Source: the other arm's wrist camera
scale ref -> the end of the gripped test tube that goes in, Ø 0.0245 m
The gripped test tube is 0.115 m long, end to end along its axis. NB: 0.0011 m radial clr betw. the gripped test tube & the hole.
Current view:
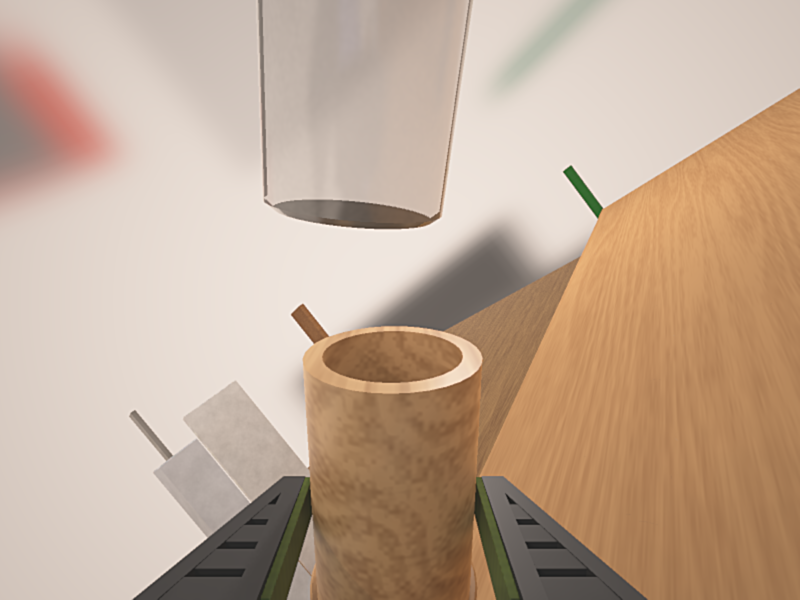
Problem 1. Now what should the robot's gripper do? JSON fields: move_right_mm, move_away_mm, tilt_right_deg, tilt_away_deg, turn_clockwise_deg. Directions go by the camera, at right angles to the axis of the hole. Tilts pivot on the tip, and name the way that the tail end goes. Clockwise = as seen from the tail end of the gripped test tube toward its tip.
{"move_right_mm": 5.8, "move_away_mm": 13.0, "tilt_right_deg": -5, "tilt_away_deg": 9, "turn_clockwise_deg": 0}
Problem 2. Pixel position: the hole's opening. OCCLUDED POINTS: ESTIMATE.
[392, 352]
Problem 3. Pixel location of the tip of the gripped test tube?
[354, 212]
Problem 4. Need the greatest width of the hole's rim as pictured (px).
141 px
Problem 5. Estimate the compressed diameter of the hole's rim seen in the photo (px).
52 px
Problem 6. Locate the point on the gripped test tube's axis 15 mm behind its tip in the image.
[361, 92]
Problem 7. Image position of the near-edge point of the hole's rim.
[396, 382]
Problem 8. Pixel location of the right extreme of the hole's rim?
[461, 350]
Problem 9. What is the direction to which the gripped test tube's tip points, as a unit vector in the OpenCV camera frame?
[-0.10, 0.92, 0.37]
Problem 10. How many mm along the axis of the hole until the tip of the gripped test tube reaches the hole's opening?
26 mm
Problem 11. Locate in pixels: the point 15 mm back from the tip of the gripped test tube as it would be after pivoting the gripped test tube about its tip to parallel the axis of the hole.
[351, 95]
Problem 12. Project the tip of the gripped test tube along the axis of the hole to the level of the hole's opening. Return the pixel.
[359, 383]
